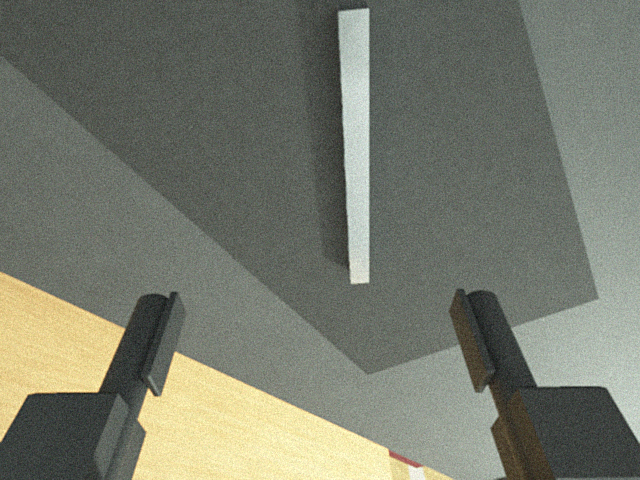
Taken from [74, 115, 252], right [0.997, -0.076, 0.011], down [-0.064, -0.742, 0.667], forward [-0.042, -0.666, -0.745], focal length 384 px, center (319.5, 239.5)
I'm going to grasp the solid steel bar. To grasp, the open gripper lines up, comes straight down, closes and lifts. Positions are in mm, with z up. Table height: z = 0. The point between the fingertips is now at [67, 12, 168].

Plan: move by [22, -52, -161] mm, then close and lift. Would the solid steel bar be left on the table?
No

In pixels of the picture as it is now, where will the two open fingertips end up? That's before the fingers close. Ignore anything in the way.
[289, 173] and [413, 172]

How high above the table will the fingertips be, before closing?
7 mm

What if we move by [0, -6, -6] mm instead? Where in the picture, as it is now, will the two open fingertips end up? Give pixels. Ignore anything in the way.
[192, 298] and [445, 295]

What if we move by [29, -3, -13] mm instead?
[272, 275] and [521, 272]
